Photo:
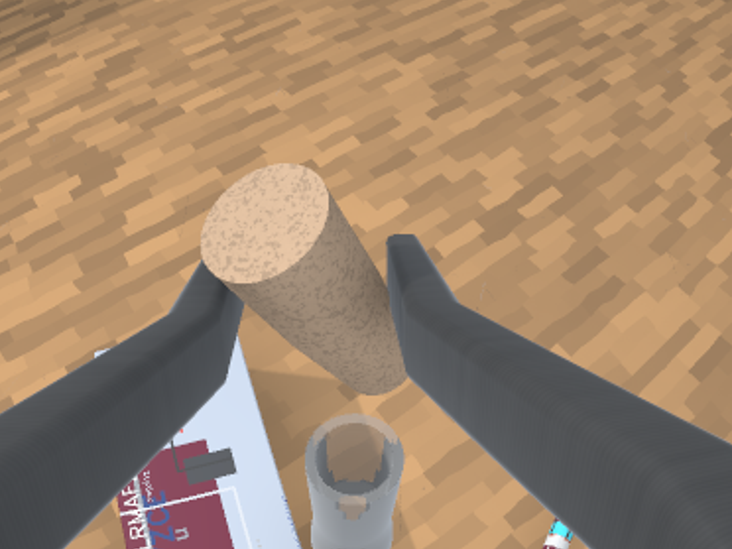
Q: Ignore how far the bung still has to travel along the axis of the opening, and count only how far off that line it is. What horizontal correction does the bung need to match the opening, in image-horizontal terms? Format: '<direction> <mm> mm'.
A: left 3.5 mm
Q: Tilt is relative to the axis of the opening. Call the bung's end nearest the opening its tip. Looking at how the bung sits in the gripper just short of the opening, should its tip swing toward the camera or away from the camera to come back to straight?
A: Its tip should swing 4° toward the camera.
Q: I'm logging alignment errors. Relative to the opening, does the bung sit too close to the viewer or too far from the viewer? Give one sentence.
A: It sits too far from the viewer.
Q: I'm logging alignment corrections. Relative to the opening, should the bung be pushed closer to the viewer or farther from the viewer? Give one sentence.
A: It should be pushed closer to the viewer.
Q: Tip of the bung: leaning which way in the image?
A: Right
